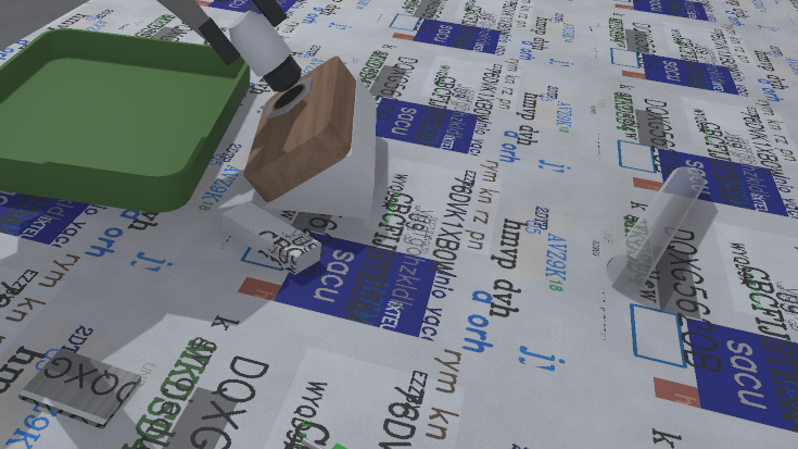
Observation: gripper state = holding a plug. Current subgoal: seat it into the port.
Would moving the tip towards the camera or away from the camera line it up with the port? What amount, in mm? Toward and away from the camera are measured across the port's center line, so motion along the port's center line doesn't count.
2 mm away
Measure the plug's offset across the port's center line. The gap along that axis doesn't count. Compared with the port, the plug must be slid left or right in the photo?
Left
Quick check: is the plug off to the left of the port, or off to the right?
It's off to the right.
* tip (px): [290, 84]
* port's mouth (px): [288, 96]
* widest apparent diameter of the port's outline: 37 px
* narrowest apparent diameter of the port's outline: 10 px
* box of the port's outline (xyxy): [273, 84, 303, 108]
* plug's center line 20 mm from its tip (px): [266, 53]
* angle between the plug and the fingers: 0°
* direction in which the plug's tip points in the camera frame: [0.60, 0.74, 0.31]
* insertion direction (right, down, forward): [0.59, 0.74, 0.31]
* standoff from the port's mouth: 5 mm
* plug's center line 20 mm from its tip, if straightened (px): [266, 53]
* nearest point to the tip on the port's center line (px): [282, 88]
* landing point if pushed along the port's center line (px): [296, 91]
